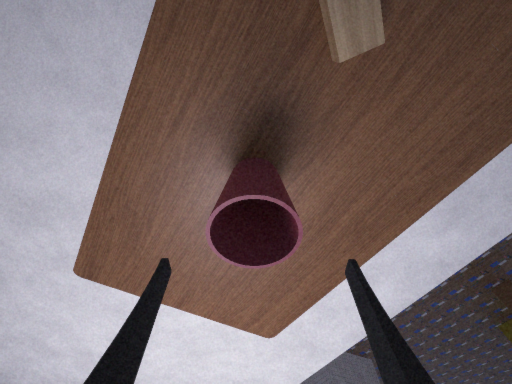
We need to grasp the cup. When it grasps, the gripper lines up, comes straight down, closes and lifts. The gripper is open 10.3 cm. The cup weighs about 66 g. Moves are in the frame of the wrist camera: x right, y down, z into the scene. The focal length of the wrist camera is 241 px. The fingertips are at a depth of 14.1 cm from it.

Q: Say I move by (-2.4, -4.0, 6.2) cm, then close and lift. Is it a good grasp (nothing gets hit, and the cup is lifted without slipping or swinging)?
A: No

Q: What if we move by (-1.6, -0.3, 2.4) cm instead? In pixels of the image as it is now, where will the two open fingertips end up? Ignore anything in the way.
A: (158, 249) and (309, 250)

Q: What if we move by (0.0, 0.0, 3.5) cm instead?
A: (186, 250) and (328, 250)

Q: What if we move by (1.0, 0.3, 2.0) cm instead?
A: (196, 259) and (351, 260)

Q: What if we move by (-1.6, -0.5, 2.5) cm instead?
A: (159, 246) and (309, 247)
